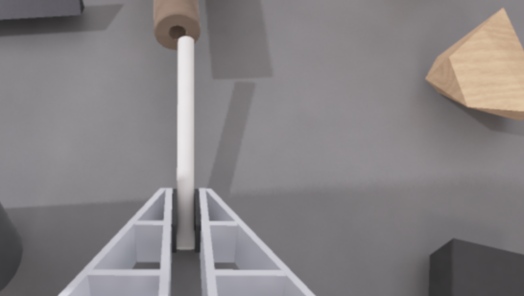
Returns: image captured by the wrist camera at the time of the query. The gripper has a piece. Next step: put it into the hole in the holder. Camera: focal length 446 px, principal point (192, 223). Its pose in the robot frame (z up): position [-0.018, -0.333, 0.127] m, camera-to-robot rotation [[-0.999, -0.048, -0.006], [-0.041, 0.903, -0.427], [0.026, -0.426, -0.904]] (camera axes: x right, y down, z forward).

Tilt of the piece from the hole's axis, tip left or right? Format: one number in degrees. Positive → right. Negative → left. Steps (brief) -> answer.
Tip at (186, 41)
50 mm back along its center line: (185, 188)
If it were straight, that would be at (194, 172)
The difference has a component of 9.4 px left
At about 3.44 px/mm, that's 9.4 / 3.44 = 2.7 mm
Its back end leans asin(2.7 / 50) = 3° that way, so its tip points right
Answer: 3

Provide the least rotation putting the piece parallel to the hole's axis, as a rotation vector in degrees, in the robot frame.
[13, 1, 3]

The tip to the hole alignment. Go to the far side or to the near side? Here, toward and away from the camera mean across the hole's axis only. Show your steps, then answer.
Tip at (186, 41), hole at (177, 32)
Gap along the axis ≈ 1.9 mm
Pushed straight in, it lands at (185, 37)
Its miss has a component of 4.7 px to the far side
Scale that way ≈ 2.47 px/mm
Offset = 4.7 / 2.47 = 1.9 mm
Answer: near side

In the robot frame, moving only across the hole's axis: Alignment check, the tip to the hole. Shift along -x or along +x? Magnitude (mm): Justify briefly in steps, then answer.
Move right ≈ -2.7 mm, along [-0.99, -0.09, 0.05]
Move to the far side ≈ -1.9 mm, along [-0.05, 0.00, -1.00]
x: -2.7 × -0.99 + -1.9 × -0.05 = 2.8 mm
Answer: 2.8 mm +x

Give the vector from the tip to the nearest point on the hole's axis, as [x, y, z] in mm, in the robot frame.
[2.8, 0.3, 1.8]

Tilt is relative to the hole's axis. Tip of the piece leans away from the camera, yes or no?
No

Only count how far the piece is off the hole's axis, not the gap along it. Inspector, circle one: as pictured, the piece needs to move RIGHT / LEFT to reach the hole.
Left

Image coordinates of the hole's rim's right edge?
(186, 32)

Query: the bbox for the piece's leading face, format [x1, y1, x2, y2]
[178, 36, 193, 46]

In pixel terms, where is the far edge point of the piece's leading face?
(186, 46)

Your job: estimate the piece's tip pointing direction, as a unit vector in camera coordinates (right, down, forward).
[0.00, -0.98, 0.21]

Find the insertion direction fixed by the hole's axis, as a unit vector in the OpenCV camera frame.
[-0.05, -0.90, 0.42]

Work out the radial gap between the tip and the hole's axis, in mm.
3.3
